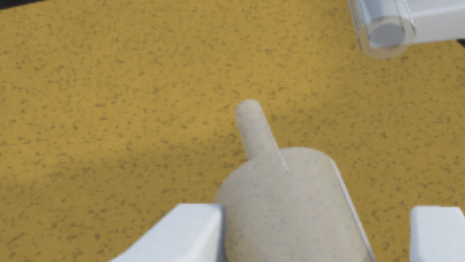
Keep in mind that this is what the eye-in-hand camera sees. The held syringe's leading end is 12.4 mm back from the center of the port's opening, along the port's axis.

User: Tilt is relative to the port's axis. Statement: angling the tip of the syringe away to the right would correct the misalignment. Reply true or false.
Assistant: true
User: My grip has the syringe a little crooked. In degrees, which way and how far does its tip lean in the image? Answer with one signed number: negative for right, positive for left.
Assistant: 10°
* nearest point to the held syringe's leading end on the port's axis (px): [401, 89]
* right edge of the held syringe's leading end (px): [259, 104]
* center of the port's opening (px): [387, 37]
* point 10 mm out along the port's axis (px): [398, 78]
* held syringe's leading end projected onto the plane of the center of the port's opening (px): [242, 55]
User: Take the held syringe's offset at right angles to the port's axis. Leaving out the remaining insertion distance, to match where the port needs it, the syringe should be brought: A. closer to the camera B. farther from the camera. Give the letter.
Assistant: B
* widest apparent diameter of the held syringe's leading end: 27 px
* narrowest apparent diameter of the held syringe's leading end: 18 px
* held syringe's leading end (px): [247, 109]
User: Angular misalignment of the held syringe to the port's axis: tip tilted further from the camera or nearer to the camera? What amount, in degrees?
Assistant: 1° nearer
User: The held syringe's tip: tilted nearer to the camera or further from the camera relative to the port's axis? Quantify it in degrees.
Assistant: 1° nearer
